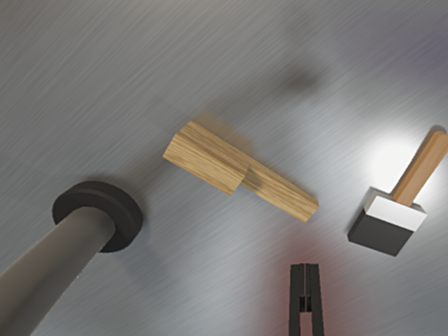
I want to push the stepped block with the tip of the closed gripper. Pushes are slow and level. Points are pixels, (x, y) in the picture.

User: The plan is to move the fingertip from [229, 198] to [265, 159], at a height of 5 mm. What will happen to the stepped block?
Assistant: It slides, and turns counterclockwise by about 35° (seen from above).
